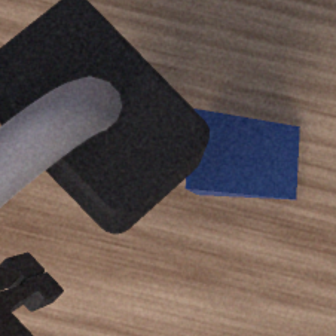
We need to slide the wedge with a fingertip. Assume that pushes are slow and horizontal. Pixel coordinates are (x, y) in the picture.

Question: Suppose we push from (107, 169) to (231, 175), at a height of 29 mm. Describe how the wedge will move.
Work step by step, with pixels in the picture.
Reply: In the picture, it goes mostly right.
The center of mass is at (231, 157).
The push's line passes below the center of mass.
Pushing right, below the center of mass, turns it counterclockwise.
Answer: It slides, and turns counterclockwise by about 50° (seen from above).
